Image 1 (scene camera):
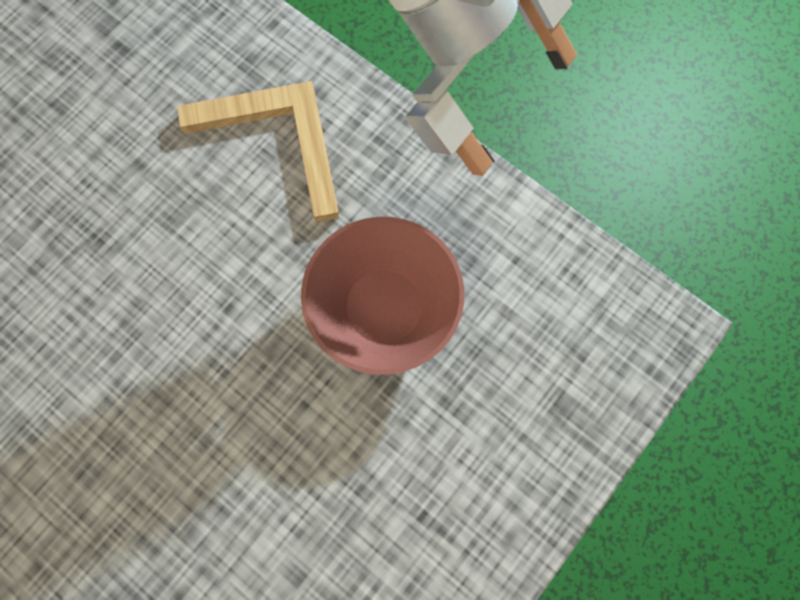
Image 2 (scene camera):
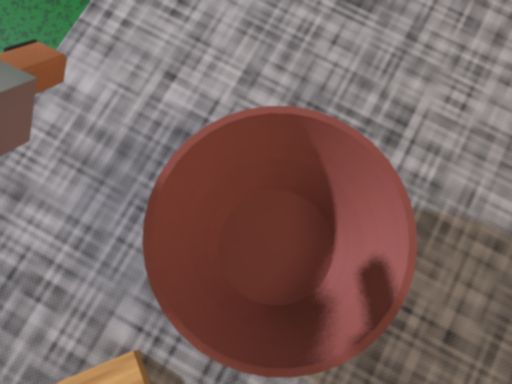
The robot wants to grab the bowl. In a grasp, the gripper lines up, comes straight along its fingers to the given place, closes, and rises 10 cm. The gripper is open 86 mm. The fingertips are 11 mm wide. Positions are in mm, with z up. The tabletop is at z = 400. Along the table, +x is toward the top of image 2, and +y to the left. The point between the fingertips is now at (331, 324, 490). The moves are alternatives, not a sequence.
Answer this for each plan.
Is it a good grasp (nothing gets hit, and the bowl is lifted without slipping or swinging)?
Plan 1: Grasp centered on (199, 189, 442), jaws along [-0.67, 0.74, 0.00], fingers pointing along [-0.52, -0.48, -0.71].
No
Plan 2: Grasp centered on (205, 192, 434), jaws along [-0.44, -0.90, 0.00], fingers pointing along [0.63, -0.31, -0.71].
No
